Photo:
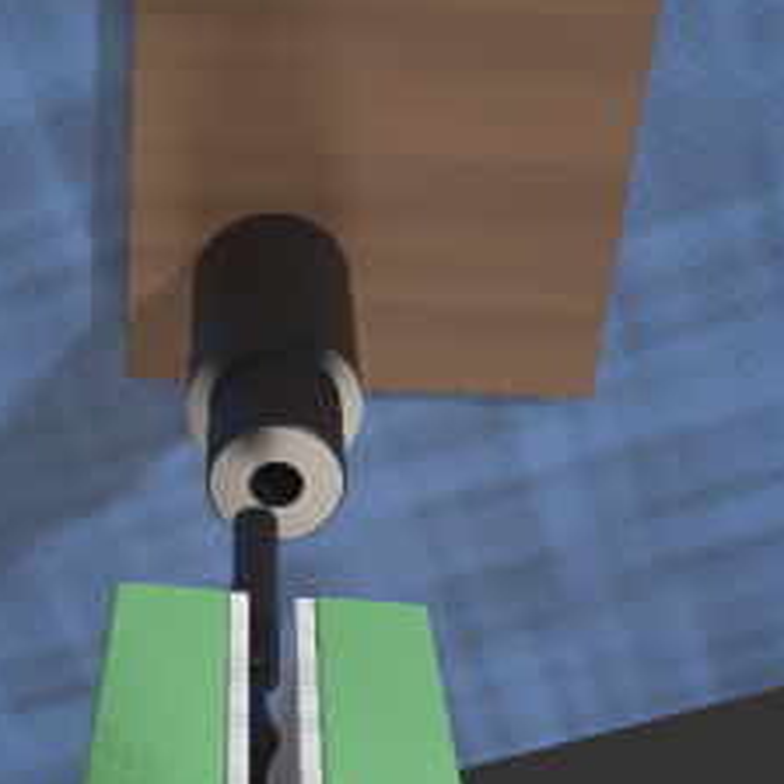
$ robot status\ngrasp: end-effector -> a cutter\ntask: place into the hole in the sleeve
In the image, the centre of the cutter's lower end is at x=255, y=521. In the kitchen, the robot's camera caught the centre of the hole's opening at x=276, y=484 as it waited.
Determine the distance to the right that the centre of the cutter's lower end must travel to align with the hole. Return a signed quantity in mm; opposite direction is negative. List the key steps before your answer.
Leading end at x=255, y=521, hole at x=276, y=484
Gap along the axis ≈ 7.0 mm
Pushed straight in, it lands at x=254, y=480
Its miss has a component of 21.5 px to the left
Scale that way ≈ 10.77 px/mm
Offset = 21.5 / 10.77 = 2.0 mm
Final answer: 2.0
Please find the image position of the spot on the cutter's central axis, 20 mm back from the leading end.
x=255, y=655
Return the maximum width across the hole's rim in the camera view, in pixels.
55 px
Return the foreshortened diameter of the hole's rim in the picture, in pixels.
47 px
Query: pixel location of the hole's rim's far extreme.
x=276, y=508
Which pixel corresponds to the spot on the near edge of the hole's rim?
x=276, y=461
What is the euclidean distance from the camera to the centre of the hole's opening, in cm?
19.2 cm
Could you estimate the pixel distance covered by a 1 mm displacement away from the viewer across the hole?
9.1
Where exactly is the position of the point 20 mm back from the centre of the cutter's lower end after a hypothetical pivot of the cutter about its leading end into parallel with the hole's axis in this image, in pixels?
x=255, y=655
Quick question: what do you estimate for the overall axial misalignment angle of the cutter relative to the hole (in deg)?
0°
